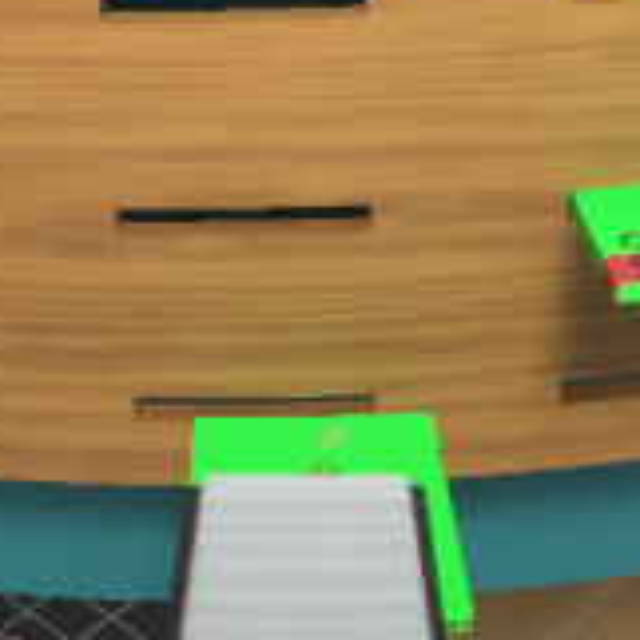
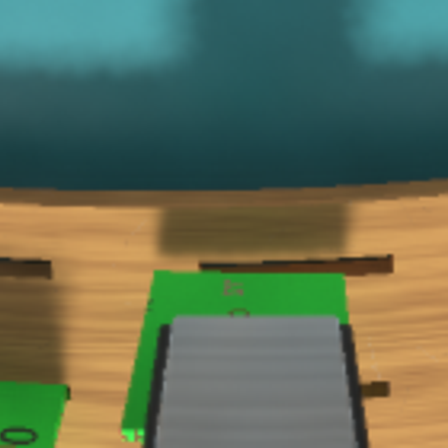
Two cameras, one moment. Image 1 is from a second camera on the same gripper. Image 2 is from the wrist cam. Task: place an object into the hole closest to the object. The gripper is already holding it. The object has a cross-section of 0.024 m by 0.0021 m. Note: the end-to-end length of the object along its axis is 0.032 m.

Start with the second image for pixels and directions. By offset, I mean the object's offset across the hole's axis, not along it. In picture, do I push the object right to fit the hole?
Yes

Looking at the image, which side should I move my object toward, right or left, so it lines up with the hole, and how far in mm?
Right, 6 mm

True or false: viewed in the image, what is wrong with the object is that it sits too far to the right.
False

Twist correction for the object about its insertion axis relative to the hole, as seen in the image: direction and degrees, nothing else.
counterclockwise 2°

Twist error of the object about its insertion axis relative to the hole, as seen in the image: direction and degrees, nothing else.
clockwise 2°
